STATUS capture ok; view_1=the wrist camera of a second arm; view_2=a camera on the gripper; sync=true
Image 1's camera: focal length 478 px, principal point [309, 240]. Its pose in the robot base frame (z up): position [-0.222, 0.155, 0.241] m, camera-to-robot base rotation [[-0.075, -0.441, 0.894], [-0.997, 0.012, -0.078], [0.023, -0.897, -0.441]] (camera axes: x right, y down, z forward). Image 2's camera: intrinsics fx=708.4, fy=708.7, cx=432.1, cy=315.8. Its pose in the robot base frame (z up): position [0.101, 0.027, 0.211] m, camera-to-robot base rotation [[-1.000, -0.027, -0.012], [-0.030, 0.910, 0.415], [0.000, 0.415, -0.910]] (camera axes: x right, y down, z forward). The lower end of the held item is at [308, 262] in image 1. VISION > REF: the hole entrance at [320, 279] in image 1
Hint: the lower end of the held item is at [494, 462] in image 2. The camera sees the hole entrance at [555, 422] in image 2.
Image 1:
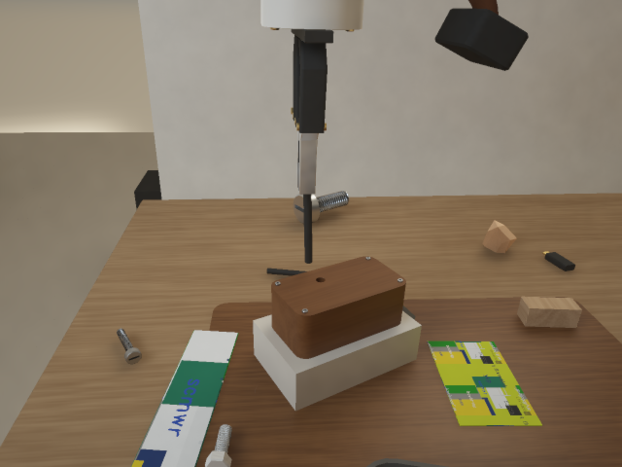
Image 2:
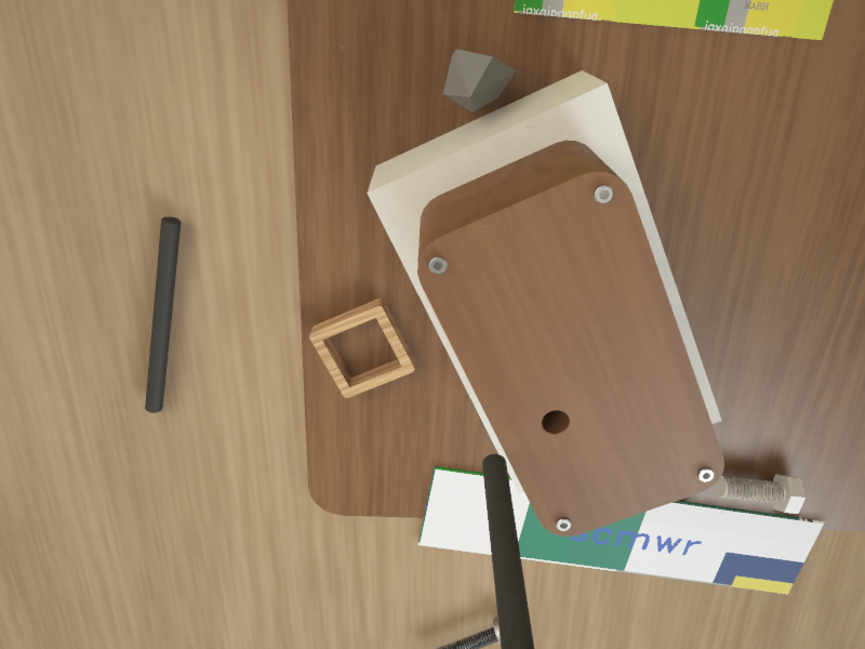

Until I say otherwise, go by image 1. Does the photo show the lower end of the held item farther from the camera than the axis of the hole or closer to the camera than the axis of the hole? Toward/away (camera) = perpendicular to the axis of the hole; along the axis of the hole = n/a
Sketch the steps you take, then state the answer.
Image 1: tip at [308, 262], hole at [320, 279]
Image 2: tip at [494, 462], hole at [555, 422]
Let g be the gap along the axis, d the offset away from image 1's camera, and s the offset to the right in image 1
s ≈ -9.0 mm
In image 1 it looks 12.6 mm out along the axis: 0.86 g + 0.51 d + 0.01 s = 12.6
In image 2 it looks -16.5 mm across the axis (right is positive): -0.91 d + 0.42 s = -16.5
Solving: g = 6.5 mm, d = 14.0 mm
Final answer: farther

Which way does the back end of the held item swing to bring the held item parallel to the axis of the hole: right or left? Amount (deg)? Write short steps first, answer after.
Tip at [308, 262]
50 mm back along its center line: [307, 198]
If it were straight, that would be at [310, 197]
The difference has a component of 2.9 px left
At about 1.46 px/mm, that's 2.9 / 1.46 = 2.0 mm
Its back end leans asin(2.0 / 50) = 2° that way, so its tip points right
Final answer: right, 2°

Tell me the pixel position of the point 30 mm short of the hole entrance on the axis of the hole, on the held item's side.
[322, 241]

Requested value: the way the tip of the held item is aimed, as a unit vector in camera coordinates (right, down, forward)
[0.02, 0.89, 0.45]

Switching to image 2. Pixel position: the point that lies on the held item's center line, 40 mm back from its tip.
[511, 598]

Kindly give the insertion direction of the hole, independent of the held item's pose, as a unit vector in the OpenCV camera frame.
[0.00, -0.41, 0.91]

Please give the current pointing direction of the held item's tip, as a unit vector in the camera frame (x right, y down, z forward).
[0.00, -0.45, 0.89]

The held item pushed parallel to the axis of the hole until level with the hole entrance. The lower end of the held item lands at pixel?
[492, 446]

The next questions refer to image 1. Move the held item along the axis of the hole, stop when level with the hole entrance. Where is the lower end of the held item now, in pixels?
[308, 269]
